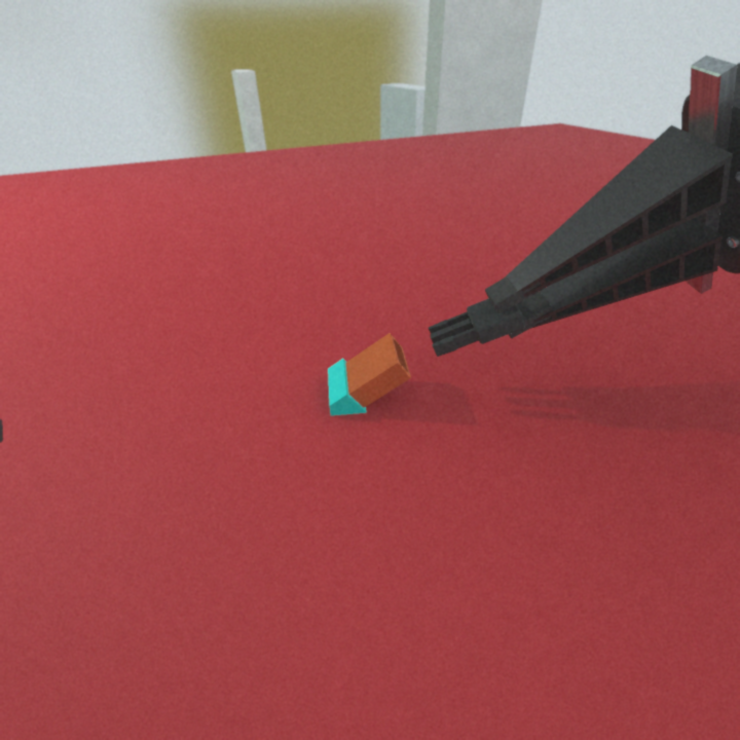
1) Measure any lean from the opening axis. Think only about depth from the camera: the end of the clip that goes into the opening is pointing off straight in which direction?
Toward the camera
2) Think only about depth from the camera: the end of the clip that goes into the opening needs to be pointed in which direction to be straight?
Away from the camera
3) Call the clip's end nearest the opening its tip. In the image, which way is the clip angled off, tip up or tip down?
Tip up
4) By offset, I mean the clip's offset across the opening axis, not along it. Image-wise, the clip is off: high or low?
Low
